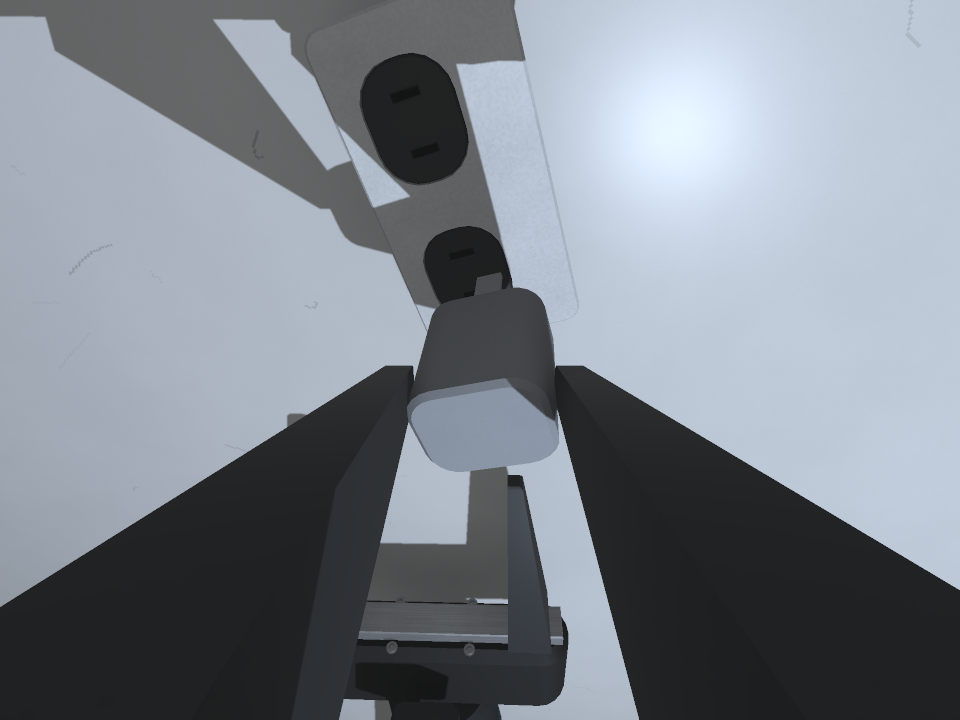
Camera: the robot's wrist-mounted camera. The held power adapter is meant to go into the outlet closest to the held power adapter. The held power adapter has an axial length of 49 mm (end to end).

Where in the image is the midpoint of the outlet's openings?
(468, 275)
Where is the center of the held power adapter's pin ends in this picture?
(496, 297)
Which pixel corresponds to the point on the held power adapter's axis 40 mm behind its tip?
(485, 401)
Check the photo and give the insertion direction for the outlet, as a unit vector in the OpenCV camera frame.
[0.04, -0.60, 0.80]
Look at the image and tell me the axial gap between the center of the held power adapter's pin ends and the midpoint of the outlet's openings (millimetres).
9.2 mm
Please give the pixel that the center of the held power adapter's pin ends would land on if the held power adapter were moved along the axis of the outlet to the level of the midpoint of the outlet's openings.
(496, 280)
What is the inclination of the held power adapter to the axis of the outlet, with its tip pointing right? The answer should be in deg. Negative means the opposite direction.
2.1
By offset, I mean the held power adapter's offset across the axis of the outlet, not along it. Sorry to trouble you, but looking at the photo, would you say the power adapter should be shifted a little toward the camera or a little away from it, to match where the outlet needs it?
toward
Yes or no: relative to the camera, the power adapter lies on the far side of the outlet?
Yes
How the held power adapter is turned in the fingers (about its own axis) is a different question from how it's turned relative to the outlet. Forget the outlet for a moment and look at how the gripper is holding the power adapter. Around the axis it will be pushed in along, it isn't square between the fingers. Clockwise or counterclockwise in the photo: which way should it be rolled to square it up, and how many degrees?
clockwise, 16.8 degrees
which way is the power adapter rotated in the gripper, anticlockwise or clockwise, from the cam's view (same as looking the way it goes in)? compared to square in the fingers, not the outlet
anticlockwise
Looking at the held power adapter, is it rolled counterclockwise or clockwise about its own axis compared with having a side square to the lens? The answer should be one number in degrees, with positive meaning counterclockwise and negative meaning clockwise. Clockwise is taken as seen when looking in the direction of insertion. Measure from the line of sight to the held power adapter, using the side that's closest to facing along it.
20.5
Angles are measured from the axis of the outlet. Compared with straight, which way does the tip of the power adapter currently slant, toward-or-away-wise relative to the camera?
Toward the camera
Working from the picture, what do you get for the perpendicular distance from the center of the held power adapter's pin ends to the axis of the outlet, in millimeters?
8.0 mm
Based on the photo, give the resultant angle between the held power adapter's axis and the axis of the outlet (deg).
3.0°
